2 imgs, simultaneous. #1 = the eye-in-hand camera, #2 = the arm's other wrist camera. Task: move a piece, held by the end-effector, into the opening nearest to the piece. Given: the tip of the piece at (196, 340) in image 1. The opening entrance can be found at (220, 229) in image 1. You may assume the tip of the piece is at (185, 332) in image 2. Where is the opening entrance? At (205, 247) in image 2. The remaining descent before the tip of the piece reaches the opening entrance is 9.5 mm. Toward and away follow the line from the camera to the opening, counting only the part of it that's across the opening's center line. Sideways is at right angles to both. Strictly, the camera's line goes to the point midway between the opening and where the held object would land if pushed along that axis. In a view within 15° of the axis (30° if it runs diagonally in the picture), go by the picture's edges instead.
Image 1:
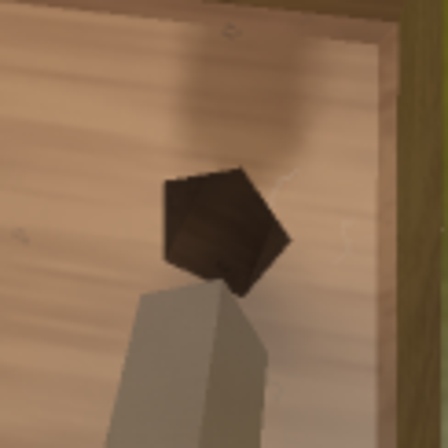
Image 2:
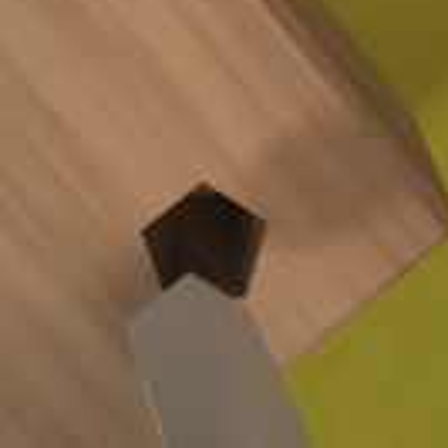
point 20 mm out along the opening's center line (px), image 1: (145, 393)
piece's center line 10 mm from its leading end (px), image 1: (183, 418)
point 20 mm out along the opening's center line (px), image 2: (215, 375)
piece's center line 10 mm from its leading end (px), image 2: (216, 411)
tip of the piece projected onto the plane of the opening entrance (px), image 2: (182, 274)
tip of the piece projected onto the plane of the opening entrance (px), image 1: (228, 265)
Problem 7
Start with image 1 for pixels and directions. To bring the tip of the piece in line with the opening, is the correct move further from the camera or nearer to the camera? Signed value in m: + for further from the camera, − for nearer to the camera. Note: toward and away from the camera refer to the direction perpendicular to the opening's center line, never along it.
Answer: -0.0024
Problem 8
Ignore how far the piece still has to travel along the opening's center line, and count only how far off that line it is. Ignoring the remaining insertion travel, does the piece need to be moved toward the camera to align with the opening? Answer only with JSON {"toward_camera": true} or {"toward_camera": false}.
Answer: {"toward_camera": true}
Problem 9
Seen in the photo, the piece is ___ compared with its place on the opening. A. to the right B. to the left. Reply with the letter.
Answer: A
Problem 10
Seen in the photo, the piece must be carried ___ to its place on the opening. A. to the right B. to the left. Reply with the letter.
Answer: B
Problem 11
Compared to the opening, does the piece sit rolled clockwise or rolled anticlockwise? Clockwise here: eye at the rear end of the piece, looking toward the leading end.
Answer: clockwise
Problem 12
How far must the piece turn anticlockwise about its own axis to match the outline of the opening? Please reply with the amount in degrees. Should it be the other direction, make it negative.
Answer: 3
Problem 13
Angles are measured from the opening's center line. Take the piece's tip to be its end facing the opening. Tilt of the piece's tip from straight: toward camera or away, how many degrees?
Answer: Away, 10°
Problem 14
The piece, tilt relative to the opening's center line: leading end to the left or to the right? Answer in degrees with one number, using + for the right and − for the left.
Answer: -7
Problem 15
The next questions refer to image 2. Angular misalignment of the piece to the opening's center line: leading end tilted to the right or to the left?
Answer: left
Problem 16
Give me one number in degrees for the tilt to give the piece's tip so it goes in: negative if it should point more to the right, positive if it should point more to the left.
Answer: -11°
